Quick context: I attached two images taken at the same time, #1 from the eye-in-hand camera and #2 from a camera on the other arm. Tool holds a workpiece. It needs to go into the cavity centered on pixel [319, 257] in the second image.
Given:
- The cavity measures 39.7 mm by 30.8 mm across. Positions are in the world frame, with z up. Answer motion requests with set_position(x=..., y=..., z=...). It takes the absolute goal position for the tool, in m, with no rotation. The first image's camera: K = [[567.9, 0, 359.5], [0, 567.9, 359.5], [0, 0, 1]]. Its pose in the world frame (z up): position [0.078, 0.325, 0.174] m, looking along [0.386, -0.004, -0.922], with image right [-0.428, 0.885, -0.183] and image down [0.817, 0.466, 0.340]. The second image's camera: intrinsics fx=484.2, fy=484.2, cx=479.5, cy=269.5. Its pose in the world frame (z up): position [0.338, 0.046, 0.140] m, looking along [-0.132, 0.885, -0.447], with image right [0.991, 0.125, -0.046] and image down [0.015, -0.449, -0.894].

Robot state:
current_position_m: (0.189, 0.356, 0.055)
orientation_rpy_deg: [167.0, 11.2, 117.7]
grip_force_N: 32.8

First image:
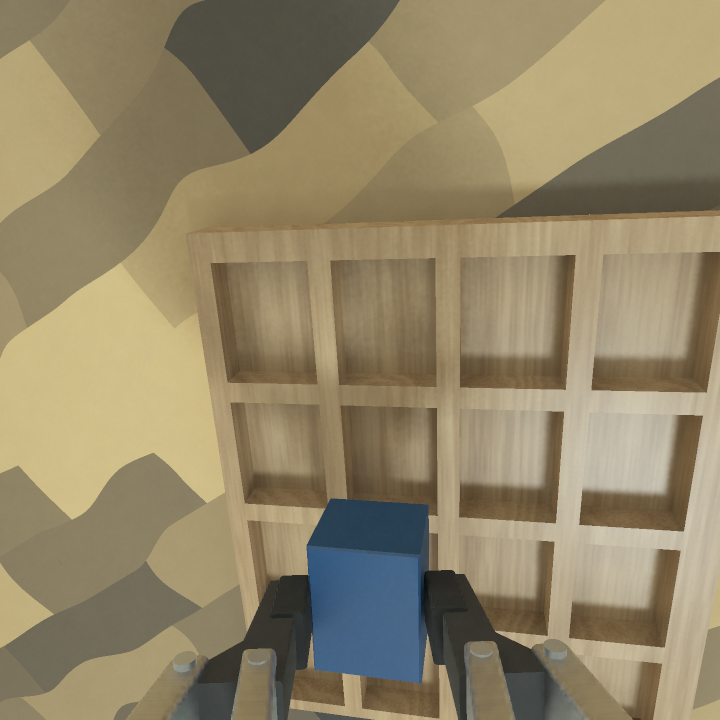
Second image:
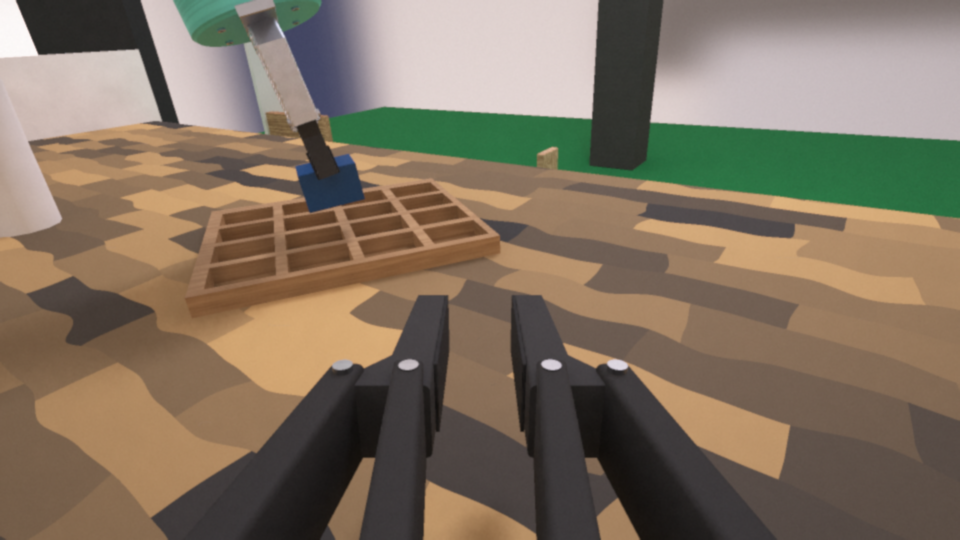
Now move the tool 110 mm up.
set_position(x=0.189, y=0.356, z=0.165)
